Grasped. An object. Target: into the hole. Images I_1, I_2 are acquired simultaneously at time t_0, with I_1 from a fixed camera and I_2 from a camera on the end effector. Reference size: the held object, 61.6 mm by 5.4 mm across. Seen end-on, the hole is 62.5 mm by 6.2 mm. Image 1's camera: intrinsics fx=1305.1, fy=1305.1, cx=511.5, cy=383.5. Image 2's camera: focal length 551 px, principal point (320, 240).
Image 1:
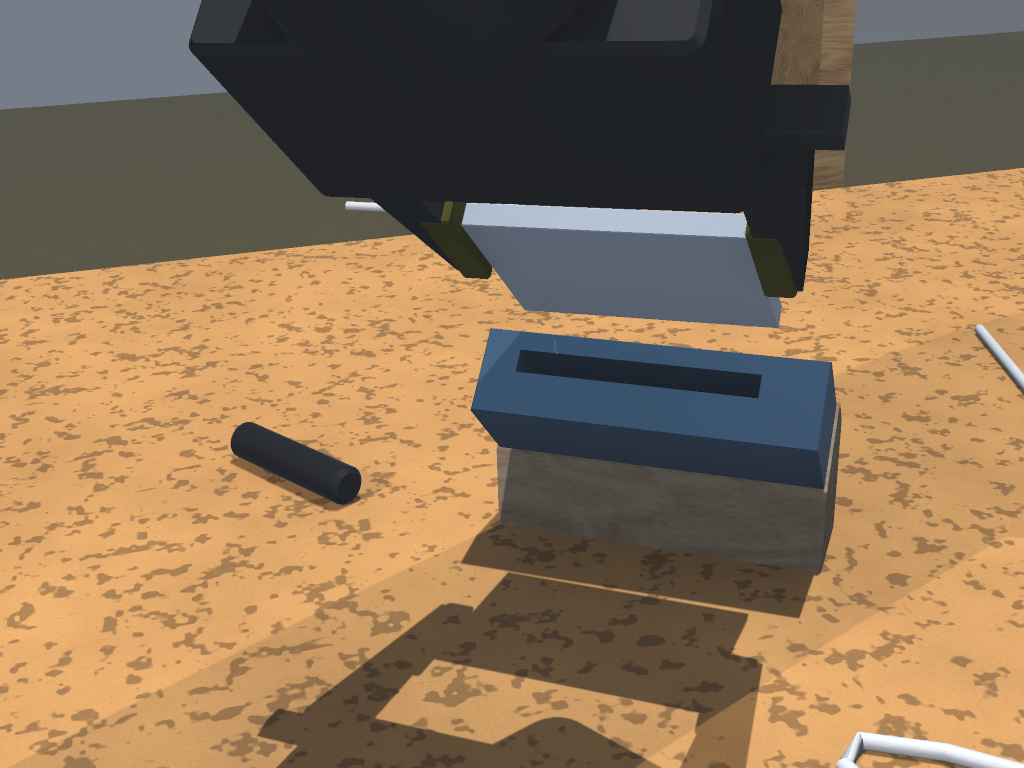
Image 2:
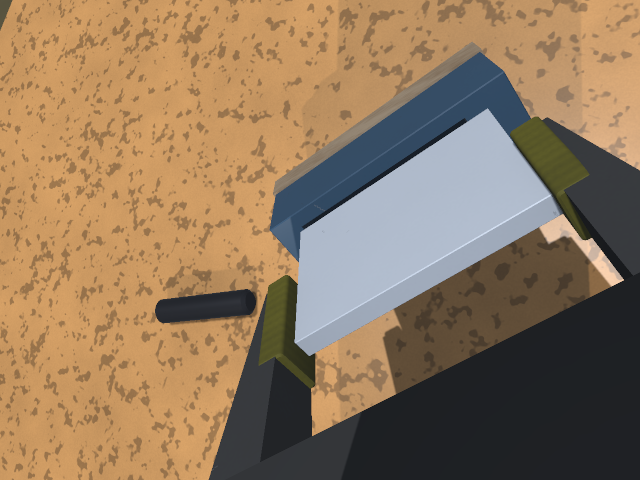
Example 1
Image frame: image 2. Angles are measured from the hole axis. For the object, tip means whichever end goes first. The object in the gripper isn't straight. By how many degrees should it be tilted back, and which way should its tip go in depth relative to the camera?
3°, tip away from the camera

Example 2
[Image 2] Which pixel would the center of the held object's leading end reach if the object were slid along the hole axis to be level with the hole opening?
(385, 152)

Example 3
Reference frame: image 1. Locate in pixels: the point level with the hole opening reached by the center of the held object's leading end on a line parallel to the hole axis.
(663, 346)

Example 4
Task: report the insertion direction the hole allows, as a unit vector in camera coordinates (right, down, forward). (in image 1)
[0.26, 0.38, 0.89]

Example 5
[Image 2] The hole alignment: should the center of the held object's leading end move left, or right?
Left

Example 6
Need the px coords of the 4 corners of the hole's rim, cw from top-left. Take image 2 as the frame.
(301, 226), (464, 117), (475, 133), (312, 239)

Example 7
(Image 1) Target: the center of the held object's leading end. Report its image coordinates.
(649, 308)

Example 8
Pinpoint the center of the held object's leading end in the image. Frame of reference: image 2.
(393, 180)

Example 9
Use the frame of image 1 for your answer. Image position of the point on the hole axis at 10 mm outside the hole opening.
(628, 357)

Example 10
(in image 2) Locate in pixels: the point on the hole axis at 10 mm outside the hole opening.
(387, 195)

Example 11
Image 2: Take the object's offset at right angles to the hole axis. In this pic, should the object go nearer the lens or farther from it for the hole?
Farther

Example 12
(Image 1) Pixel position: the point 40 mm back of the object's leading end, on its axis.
(610, 234)

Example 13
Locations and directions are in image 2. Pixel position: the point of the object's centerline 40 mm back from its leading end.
(413, 264)

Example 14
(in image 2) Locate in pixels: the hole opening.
(384, 182)

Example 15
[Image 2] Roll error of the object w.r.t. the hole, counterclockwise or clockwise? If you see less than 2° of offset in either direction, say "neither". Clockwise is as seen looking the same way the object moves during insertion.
neither

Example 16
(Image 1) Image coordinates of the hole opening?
(635, 373)

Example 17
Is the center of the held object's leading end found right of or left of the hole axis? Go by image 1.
Right
